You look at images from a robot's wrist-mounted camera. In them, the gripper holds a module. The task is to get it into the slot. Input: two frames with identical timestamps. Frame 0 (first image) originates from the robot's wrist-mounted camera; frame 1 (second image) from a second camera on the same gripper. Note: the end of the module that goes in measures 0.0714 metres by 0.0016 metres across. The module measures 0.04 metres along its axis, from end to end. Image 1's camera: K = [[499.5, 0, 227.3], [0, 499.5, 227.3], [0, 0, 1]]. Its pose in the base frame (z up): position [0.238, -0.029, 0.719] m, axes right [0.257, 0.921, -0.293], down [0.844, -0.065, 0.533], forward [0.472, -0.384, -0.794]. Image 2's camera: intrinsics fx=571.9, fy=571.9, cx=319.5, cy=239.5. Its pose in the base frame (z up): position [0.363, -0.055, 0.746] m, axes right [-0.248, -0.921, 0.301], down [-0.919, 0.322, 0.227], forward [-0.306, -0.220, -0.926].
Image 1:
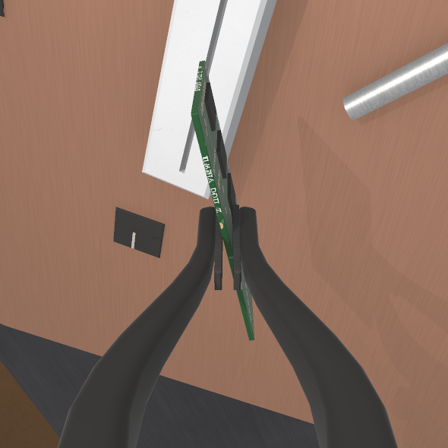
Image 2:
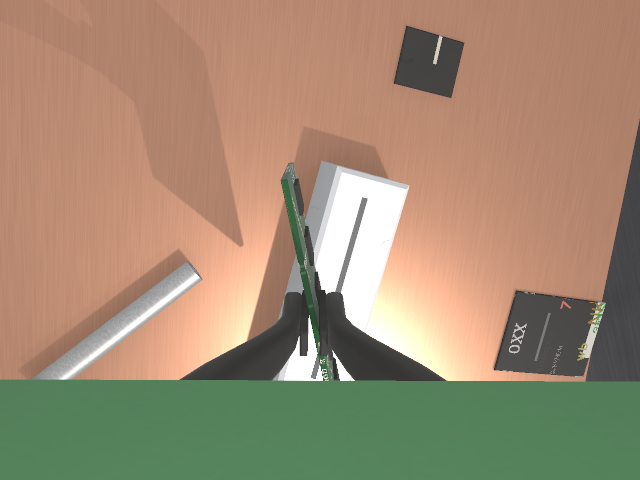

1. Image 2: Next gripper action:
Tilt the module's back end 17° right, pivoting on its leading end. Turn it 27° clockwise, as seen from its back end. Shift the module 18.0 mm right and 16.2 mm down in the image. Then push it straight in.
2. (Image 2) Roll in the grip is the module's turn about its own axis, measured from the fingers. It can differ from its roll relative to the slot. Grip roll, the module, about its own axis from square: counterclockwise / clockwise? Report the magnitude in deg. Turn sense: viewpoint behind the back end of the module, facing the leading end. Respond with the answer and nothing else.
Counterclockwise, 12°
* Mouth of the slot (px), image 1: [202, 89]
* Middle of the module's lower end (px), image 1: [227, 171]
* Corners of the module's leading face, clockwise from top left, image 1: [200, 66], [206, 65], [248, 253], [244, 254]
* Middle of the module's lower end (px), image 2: [314, 274]
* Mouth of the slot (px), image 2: [338, 290]
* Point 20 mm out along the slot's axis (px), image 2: [357, 308]
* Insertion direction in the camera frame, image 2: [-0.30, -0.23, 0.93]
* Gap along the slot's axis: 28.0 mm
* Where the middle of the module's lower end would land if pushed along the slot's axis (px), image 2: [291, 252]
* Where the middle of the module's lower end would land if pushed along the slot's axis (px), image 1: [250, 137]
